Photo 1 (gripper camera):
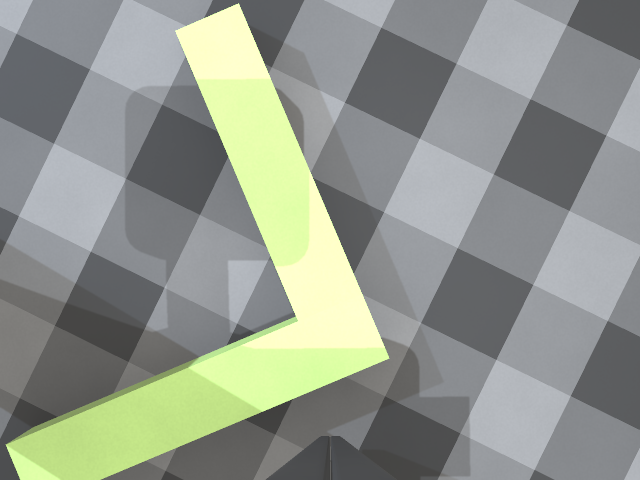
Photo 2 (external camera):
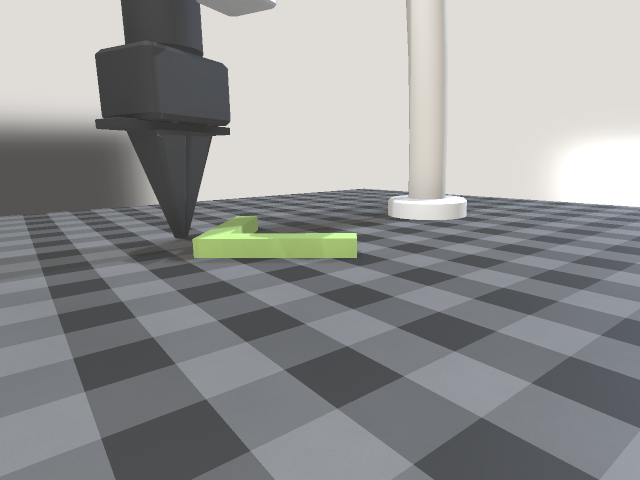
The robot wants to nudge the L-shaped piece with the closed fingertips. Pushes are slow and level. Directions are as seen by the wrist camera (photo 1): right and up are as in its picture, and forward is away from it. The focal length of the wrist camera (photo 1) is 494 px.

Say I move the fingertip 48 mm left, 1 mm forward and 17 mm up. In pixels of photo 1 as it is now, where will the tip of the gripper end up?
(173, 392)

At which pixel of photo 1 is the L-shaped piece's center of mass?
(233, 292)

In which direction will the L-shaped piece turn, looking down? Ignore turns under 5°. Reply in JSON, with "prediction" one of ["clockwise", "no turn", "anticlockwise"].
{"prediction": "clockwise"}

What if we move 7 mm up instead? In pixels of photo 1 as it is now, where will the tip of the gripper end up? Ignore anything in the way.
(330, 423)

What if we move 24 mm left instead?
(250, 448)

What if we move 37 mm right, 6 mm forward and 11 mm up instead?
(444, 404)
